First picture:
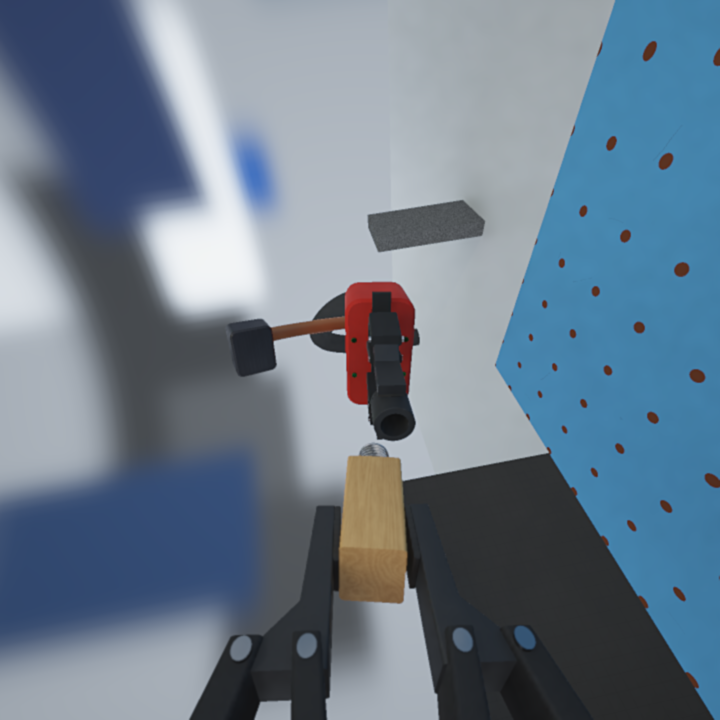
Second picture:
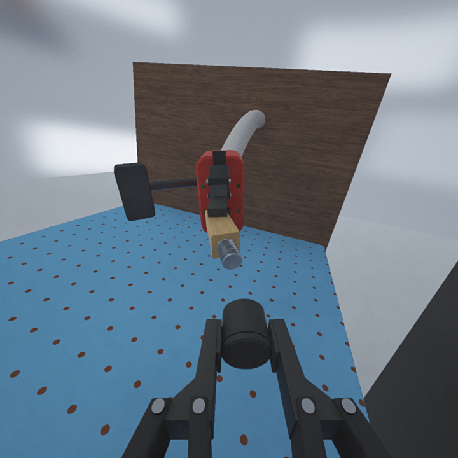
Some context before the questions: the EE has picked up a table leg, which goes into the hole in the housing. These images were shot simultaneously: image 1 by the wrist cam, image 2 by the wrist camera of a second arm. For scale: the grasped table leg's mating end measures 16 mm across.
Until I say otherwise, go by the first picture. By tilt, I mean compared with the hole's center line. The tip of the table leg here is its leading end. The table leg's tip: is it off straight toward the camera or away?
Away, by 14°.
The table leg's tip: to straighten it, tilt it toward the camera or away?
Toward, by 14°.
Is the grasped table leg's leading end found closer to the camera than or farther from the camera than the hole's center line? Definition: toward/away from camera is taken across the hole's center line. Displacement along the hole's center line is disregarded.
Closer
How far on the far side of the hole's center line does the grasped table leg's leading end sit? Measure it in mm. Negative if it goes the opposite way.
-8.7
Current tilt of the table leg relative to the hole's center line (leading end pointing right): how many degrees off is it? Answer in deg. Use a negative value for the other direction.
3
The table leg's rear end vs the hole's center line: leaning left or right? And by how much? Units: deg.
Left, 3°
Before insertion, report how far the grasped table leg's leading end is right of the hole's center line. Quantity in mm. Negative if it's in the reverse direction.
-14.2
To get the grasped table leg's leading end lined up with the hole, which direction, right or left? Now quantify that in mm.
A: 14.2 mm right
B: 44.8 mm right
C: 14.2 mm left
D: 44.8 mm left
A
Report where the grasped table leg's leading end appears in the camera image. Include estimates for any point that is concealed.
(373, 455)
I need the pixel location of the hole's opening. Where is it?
(394, 425)
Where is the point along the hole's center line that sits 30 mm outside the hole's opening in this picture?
(402, 461)
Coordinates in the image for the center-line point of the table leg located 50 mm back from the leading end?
(372, 529)
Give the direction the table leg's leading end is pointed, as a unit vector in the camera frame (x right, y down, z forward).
[0.05, -0.23, 0.97]
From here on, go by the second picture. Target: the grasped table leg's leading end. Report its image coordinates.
(232, 262)
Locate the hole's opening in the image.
(243, 313)
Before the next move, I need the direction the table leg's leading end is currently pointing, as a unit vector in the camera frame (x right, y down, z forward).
[0.24, 0.52, -0.82]
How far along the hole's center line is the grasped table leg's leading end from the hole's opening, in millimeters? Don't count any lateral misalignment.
31.7 mm
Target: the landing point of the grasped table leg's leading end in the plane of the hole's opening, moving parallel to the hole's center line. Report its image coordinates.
(233, 295)
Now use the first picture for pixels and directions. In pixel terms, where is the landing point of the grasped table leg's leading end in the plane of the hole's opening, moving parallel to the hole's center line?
(369, 417)
